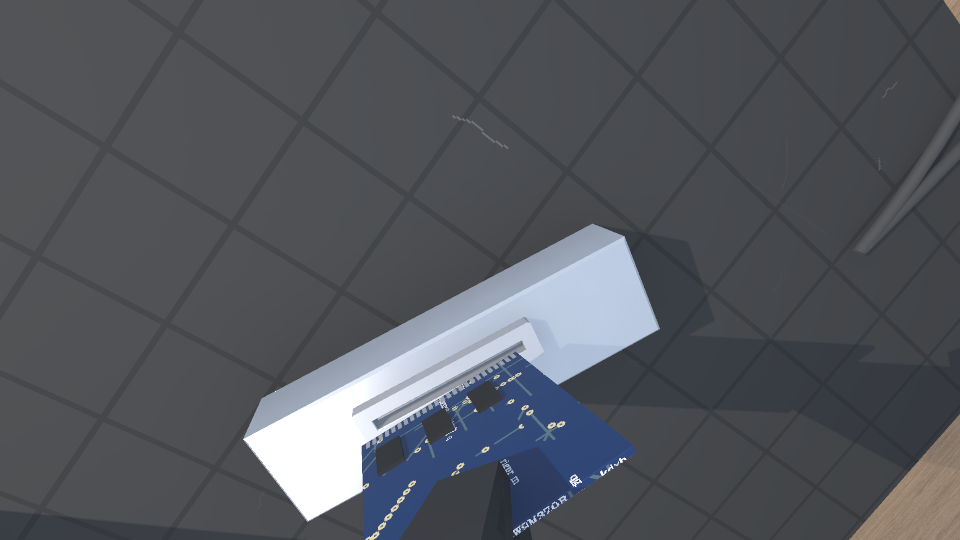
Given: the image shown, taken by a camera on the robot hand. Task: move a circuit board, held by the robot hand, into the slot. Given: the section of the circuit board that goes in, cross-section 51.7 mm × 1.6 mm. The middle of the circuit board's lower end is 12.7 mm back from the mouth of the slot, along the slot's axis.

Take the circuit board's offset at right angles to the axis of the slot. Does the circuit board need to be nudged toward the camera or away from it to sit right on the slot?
Away from it
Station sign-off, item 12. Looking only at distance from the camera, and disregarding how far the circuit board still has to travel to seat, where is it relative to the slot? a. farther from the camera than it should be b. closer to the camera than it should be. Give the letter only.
b
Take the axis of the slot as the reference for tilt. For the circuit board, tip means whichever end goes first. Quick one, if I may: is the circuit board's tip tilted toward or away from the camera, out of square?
Away
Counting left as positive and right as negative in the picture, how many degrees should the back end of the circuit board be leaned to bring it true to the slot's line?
5°
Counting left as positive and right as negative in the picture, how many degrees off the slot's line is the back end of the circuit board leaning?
-5°
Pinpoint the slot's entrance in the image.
[450, 385]
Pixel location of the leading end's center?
[442, 399]
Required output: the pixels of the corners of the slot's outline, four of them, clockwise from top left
[372, 421], [522, 340], [526, 349], [378, 430]
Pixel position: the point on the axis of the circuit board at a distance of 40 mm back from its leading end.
[474, 463]
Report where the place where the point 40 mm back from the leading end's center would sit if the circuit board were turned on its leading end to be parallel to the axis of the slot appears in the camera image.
[464, 492]
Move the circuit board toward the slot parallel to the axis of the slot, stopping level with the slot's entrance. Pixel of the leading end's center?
[437, 379]
